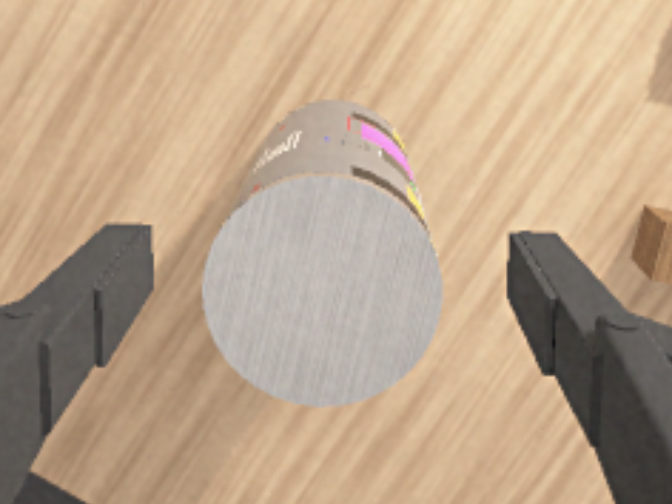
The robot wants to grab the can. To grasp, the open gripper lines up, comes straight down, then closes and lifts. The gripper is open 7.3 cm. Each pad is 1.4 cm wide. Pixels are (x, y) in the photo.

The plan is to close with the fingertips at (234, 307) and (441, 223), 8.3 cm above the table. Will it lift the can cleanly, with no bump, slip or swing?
Yes
